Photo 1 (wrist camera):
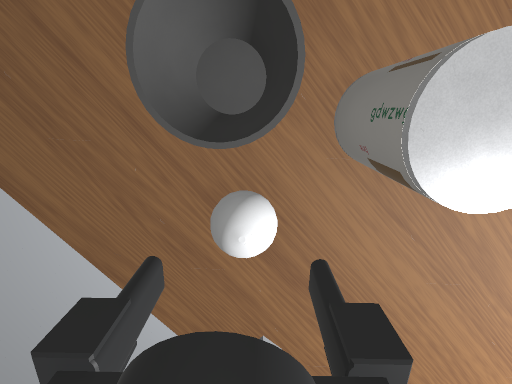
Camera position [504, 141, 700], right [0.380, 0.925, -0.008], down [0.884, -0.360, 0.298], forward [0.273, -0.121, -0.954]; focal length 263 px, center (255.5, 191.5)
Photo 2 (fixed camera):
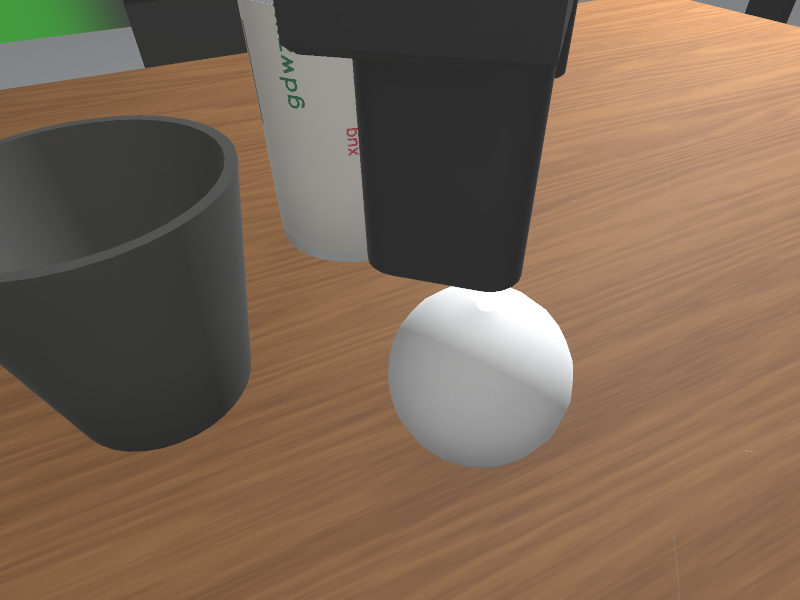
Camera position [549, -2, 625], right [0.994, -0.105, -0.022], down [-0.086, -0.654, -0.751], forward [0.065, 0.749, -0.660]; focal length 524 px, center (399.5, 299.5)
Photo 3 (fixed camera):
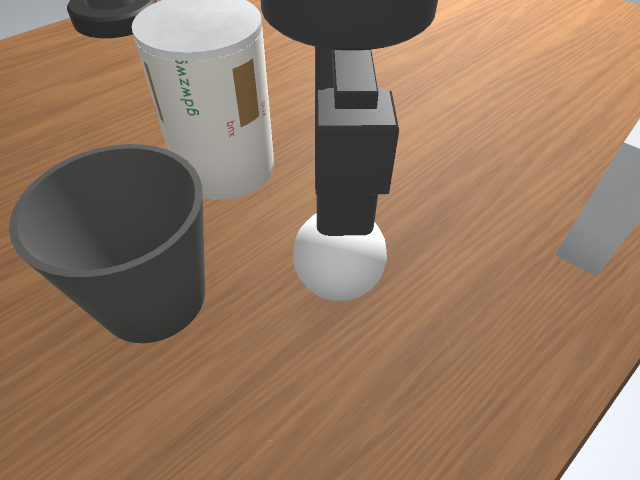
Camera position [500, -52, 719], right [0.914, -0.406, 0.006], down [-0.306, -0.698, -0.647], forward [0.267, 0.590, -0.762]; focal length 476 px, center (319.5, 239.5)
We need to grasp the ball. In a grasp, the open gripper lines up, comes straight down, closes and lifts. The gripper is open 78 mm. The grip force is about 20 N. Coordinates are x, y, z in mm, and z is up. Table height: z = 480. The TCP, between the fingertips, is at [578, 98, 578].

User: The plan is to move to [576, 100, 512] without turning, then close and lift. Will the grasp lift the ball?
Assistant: Yes.

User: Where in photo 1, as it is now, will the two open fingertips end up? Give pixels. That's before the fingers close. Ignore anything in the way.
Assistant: [194, 220] and [294, 222]

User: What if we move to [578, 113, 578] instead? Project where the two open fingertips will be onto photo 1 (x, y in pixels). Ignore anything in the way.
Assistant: [188, 265] and [335, 267]

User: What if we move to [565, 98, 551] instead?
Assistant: [168, 231] and [294, 233]

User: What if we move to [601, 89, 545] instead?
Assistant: [184, 276] and [297, 278]

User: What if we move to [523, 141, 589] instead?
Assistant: [182, 151] and [367, 154]

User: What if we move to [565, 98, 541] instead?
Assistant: [174, 224] and [292, 226]

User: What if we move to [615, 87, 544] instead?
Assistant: [191, 292] and [302, 294]

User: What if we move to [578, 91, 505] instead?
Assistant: [186, 222] and [283, 224]
